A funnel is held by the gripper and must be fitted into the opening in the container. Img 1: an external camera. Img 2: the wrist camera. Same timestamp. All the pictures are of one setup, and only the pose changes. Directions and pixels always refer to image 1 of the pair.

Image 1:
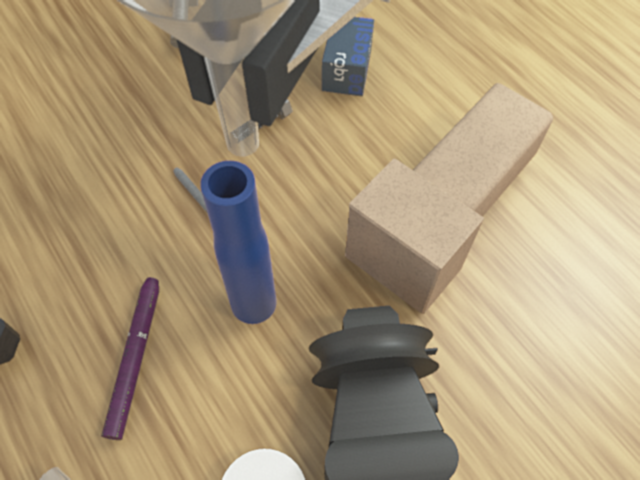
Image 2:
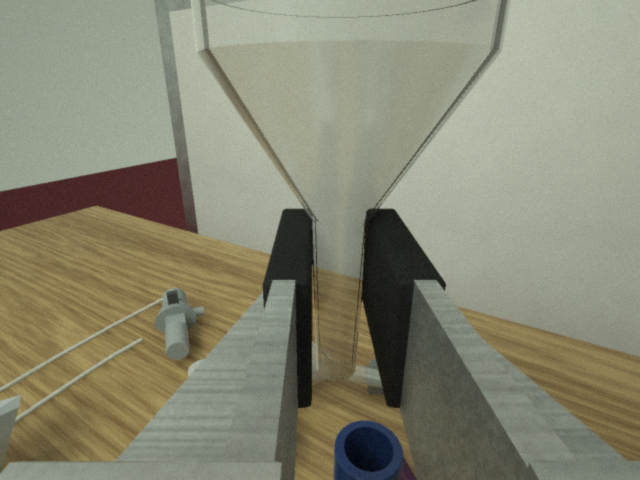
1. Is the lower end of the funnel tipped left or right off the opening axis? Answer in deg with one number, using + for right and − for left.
0
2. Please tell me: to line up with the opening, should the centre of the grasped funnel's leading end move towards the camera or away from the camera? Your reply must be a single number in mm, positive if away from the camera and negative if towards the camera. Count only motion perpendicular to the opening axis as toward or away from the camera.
7
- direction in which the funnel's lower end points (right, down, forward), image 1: [0.00, 0.49, 0.87]
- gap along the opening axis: 29 mm

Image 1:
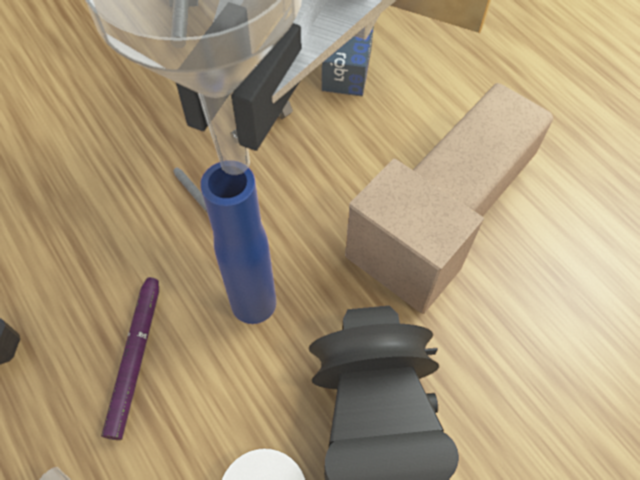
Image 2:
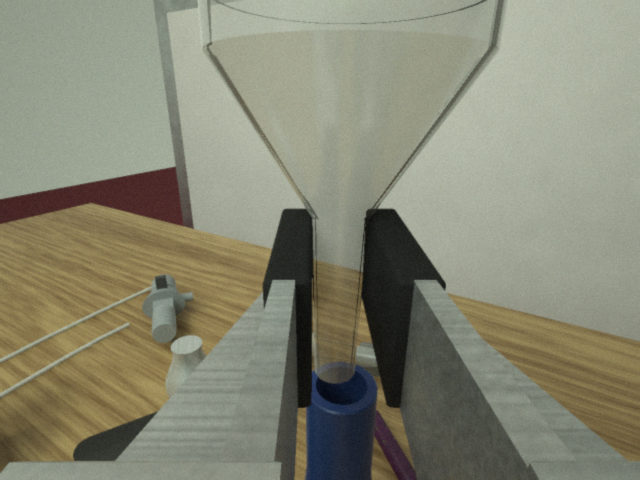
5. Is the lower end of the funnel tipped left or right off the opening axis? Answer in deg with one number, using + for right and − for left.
1
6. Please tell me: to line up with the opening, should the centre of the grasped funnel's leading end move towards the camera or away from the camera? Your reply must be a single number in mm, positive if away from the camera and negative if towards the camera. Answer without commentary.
-2
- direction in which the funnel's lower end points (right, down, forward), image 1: [0.01, 0.48, 0.88]
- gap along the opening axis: 9 mm
